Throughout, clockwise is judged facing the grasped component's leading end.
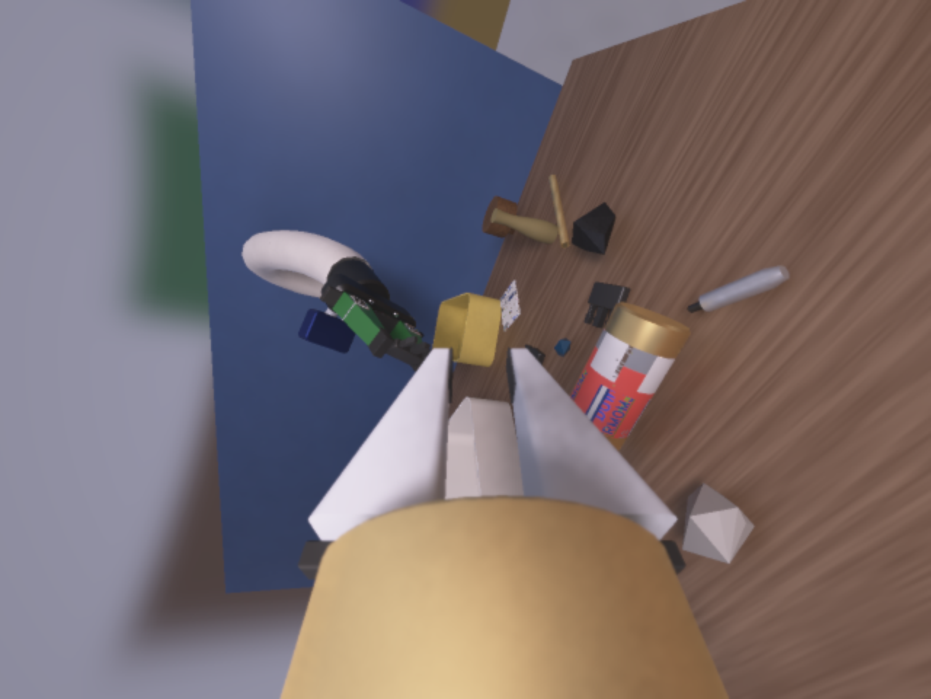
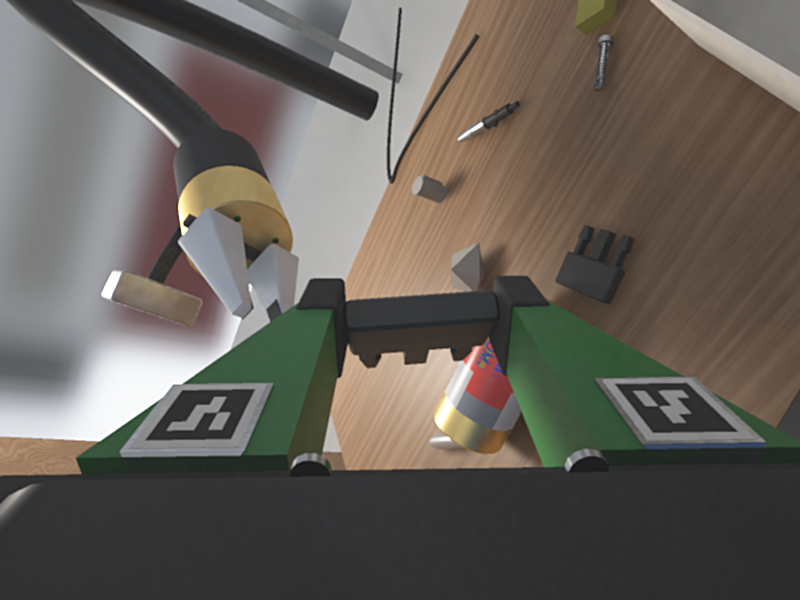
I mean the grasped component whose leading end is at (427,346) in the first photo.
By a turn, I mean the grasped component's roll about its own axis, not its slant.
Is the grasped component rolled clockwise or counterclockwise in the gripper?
Clockwise

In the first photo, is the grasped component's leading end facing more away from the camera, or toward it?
Toward

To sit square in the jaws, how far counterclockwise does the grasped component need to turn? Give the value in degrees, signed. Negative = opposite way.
4

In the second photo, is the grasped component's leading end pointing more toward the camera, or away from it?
Away
